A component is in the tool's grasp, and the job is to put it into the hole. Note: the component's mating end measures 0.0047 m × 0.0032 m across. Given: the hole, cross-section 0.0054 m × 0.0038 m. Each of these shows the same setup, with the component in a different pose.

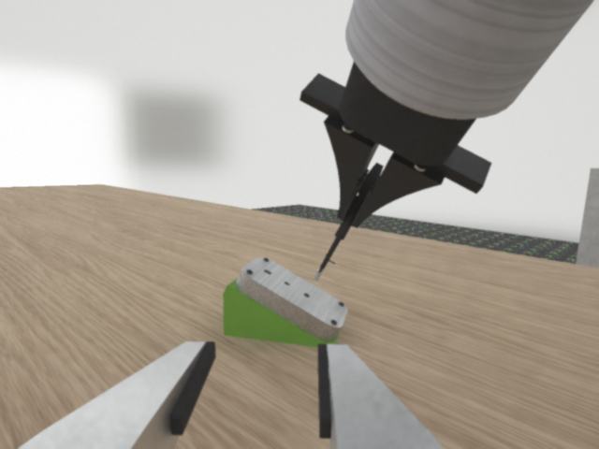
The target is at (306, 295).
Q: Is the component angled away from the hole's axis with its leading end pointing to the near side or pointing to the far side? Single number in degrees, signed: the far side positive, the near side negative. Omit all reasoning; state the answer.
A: 0
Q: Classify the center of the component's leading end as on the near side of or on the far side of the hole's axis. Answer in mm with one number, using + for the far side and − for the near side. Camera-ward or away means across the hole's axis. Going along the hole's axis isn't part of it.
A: 0.0
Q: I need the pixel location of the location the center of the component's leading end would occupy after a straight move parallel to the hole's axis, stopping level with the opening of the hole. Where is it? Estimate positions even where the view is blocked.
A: (306, 295)
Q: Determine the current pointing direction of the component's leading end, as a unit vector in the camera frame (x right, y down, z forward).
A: [-0.45, 0.85, 0.26]
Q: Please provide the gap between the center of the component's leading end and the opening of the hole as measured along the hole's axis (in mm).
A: 12.1

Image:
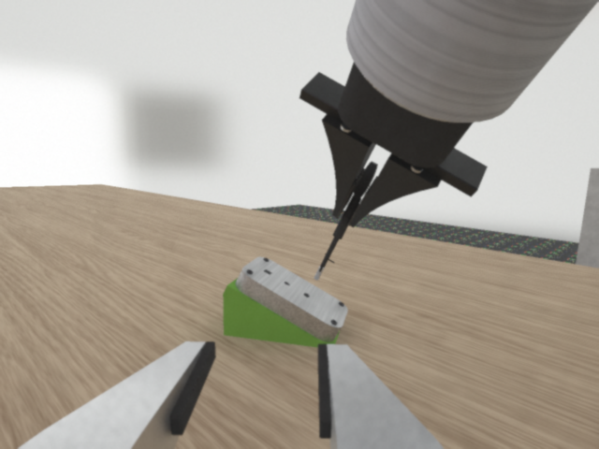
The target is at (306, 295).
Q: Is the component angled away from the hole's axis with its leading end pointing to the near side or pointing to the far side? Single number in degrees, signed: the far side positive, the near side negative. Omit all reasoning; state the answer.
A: +4
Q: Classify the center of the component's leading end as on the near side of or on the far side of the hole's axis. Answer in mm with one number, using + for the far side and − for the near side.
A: +4.2
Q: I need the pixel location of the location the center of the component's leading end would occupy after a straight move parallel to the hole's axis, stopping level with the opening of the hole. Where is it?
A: (308, 293)
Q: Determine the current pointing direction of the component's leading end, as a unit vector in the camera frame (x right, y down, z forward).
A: [-0.40, 0.86, 0.32]
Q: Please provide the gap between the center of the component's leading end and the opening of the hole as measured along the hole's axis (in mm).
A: 11.4

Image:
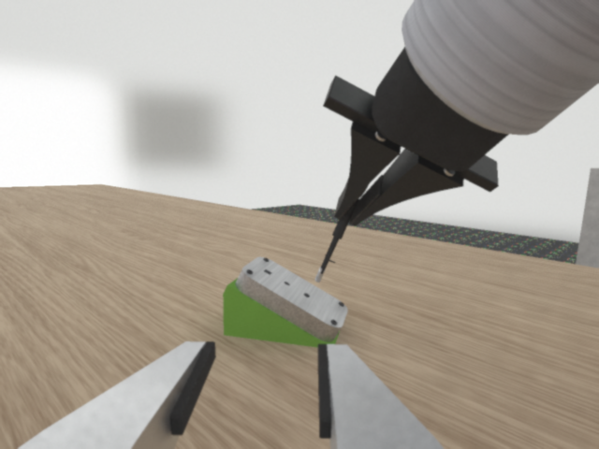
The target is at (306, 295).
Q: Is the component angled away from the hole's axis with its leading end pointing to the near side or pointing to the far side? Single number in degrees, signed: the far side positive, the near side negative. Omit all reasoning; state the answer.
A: 0
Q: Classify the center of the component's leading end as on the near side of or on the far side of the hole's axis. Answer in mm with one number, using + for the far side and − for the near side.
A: -0.3
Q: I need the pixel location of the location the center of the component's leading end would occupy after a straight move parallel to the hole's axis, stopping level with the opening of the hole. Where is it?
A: (308, 296)
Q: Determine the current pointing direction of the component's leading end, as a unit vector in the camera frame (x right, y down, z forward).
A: [-0.38, 0.89, 0.25]
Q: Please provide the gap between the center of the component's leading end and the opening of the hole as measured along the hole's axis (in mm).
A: 11.9

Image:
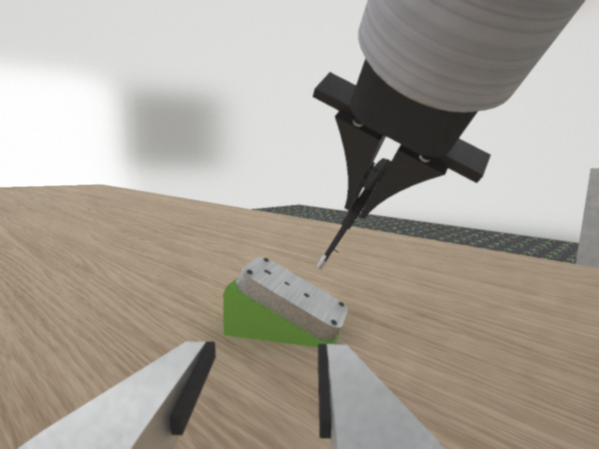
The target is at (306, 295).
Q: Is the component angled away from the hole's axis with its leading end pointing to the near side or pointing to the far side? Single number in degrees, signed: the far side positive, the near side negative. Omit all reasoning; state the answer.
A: -11
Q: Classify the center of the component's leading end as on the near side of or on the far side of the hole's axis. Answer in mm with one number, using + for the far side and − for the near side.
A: +6.2
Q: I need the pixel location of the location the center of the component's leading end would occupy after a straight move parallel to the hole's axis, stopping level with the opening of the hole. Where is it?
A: (306, 290)
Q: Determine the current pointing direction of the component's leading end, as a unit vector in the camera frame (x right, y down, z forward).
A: [-0.53, 0.84, 0.08]
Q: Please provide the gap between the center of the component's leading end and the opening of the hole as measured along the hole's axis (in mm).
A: 17.3

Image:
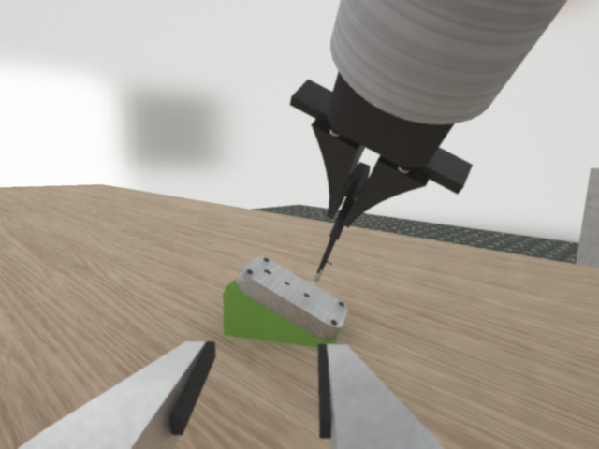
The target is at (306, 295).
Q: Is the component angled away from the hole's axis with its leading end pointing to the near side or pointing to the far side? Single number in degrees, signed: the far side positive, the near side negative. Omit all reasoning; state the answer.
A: -1
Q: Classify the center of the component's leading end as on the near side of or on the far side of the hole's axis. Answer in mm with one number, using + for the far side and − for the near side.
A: +6.8
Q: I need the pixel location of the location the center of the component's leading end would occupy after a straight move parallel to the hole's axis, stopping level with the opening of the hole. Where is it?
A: (309, 291)
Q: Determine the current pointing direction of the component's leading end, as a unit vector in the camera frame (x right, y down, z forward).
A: [-0.36, 0.90, 0.24]
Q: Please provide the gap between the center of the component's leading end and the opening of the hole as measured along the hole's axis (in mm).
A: 8.5

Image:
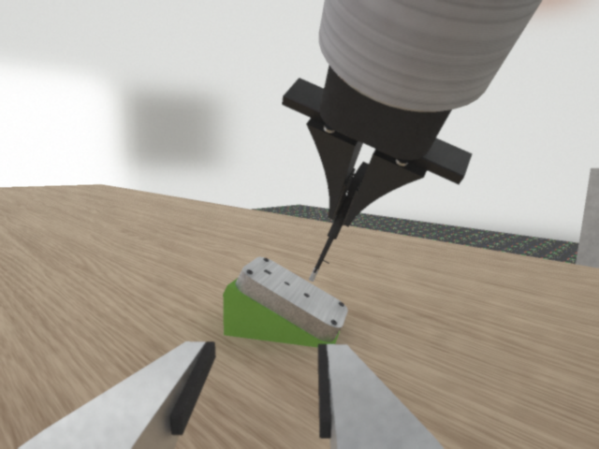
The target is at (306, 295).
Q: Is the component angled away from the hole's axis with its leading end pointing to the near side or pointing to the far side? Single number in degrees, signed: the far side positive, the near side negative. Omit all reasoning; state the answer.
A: -1
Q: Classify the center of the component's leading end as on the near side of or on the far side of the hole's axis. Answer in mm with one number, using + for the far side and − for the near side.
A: +2.6
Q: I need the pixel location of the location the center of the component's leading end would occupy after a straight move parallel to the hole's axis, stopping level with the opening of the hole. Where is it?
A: (304, 292)
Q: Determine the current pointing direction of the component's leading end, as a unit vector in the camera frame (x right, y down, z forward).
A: [-0.40, 0.88, 0.25]
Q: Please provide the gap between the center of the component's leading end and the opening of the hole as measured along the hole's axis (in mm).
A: 9.3

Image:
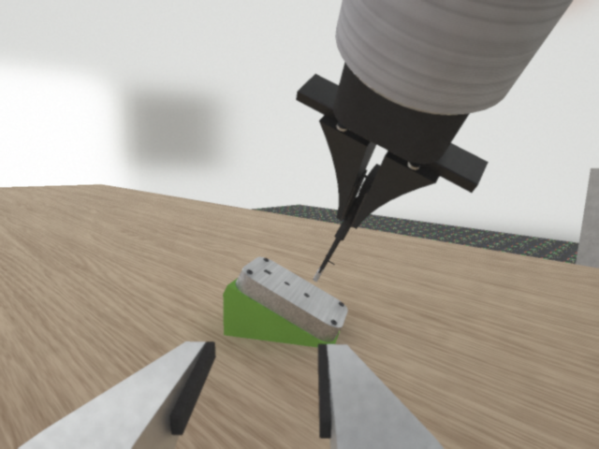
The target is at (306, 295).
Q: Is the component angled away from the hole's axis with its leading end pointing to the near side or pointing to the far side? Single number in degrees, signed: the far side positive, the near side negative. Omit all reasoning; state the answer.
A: 0
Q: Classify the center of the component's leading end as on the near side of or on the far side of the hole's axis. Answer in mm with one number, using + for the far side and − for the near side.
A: 0.0
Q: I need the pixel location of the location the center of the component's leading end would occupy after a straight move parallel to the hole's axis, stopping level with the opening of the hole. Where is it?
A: (306, 295)
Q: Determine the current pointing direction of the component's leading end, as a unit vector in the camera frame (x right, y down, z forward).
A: [-0.46, 0.85, 0.27]
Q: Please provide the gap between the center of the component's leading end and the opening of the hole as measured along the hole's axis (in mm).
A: 11.6

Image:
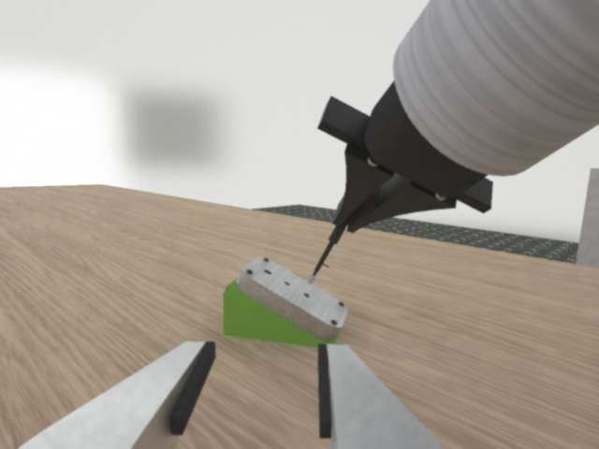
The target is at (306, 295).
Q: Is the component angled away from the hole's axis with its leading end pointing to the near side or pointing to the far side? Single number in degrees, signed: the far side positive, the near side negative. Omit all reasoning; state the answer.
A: 0
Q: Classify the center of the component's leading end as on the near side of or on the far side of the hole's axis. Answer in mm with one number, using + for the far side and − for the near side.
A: +3.1
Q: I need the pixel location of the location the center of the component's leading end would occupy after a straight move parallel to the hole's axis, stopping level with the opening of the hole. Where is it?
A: (304, 291)
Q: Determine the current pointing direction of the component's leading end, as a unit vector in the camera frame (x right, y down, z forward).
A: [-0.45, 0.85, 0.26]
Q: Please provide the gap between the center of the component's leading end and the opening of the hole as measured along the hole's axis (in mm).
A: 7.3
